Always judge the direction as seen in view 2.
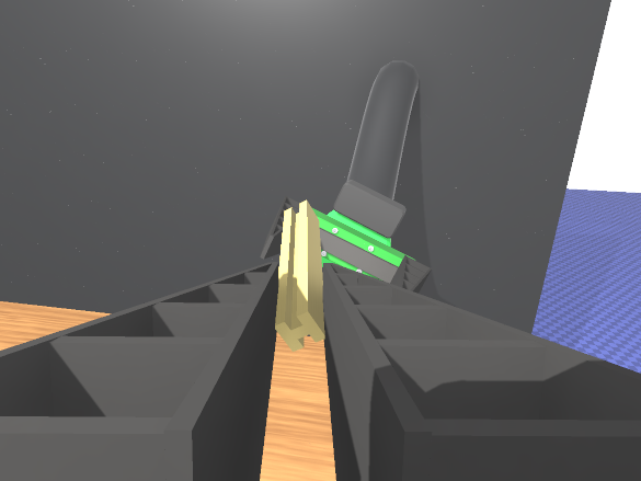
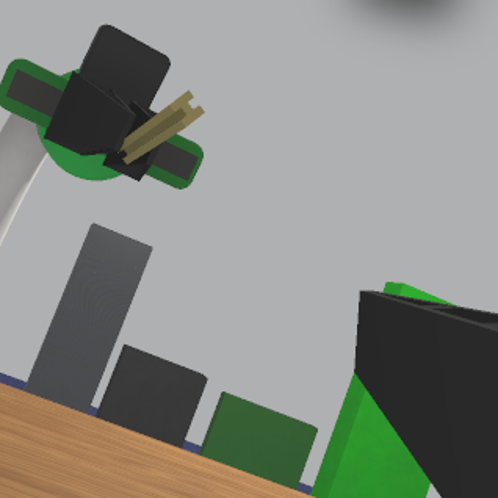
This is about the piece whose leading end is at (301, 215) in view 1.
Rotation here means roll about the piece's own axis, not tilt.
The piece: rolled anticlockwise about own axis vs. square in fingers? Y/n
No
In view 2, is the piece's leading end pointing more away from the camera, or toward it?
Toward
